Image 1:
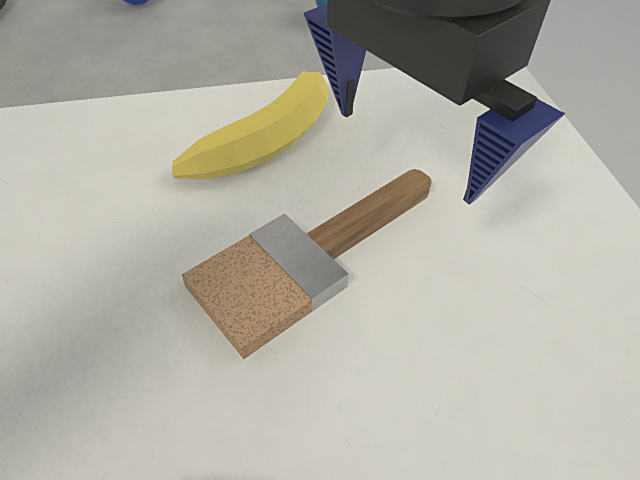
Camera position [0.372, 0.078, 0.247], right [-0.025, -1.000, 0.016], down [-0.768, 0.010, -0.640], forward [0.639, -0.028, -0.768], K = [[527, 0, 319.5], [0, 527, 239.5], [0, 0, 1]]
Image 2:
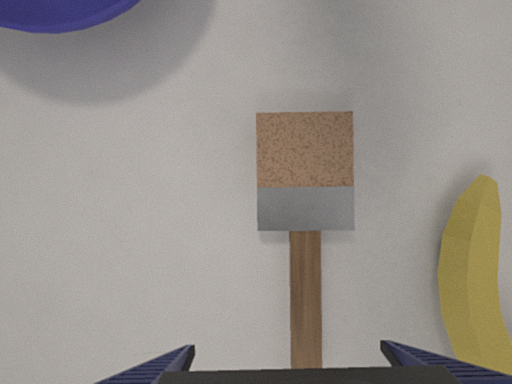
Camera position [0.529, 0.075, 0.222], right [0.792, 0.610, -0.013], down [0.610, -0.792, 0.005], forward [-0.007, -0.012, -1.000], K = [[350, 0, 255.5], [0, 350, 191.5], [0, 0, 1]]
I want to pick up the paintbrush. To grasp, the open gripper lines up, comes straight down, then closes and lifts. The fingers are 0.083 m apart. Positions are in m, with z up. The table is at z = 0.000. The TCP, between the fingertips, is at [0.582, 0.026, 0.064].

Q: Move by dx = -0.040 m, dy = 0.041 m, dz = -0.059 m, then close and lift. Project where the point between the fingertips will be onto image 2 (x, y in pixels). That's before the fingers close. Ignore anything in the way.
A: [269, 212]

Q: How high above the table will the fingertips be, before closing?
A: 0.006 m

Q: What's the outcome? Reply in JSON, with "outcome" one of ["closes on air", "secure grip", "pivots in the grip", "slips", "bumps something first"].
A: {"outcome": "bumps something first"}

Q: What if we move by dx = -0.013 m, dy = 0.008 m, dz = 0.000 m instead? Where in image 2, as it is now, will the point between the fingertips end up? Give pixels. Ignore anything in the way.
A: [275, 315]

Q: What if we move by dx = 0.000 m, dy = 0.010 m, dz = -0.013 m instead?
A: [297, 319]

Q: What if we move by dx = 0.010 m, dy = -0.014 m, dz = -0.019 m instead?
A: [282, 364]

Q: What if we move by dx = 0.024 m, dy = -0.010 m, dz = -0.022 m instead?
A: [309, 372]

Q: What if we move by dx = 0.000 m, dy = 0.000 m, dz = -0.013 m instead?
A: [285, 335]

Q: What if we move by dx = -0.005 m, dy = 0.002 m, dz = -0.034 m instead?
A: [277, 311]

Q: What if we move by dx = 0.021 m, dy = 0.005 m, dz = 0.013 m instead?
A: [337, 382]

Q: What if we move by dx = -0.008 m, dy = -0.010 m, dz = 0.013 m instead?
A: [260, 369]
